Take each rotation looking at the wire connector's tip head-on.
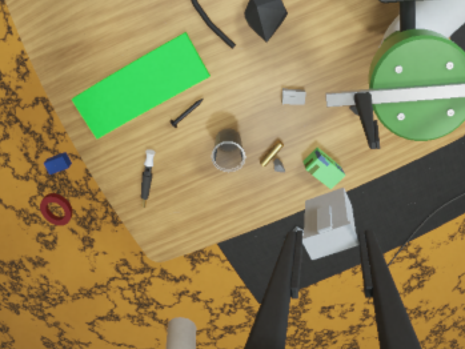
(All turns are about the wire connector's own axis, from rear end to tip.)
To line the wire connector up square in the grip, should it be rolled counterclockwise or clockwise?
counterclockwise
